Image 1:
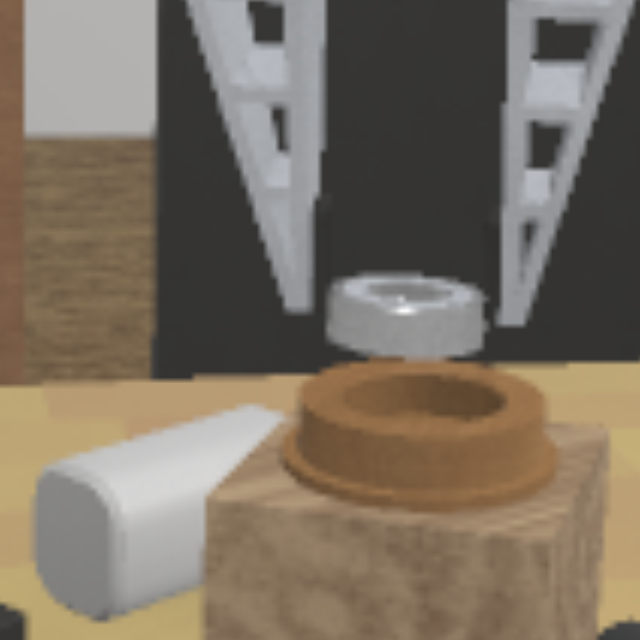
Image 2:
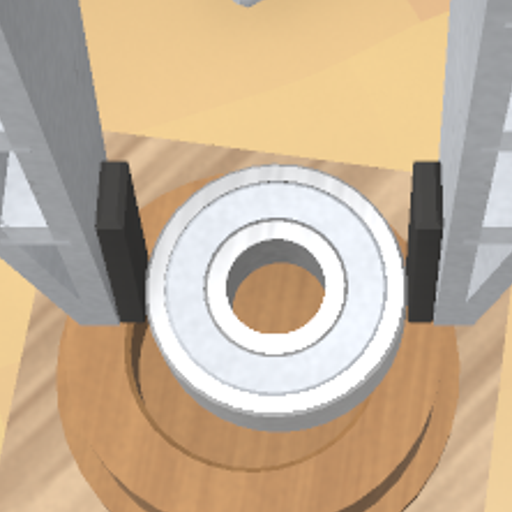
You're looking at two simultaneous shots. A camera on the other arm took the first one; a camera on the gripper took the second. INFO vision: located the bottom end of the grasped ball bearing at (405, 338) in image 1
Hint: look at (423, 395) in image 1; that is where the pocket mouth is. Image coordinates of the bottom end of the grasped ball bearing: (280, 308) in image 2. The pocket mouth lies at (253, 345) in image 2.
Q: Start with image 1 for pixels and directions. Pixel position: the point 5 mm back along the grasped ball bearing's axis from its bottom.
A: (408, 299)

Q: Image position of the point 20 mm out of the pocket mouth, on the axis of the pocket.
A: (429, 245)

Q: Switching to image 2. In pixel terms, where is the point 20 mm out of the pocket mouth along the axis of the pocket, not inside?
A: (238, 261)

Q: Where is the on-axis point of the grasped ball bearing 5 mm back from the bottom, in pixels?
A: (276, 290)

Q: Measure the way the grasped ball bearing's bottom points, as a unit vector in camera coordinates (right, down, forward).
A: [0.02, 0.24, 0.97]

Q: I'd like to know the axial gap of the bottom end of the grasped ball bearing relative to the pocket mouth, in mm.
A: 7.8 mm

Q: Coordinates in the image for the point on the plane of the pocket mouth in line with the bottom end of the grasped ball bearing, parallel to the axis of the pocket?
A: (283, 338)

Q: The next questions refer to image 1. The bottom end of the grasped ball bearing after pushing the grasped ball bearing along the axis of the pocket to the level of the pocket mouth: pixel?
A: (402, 396)
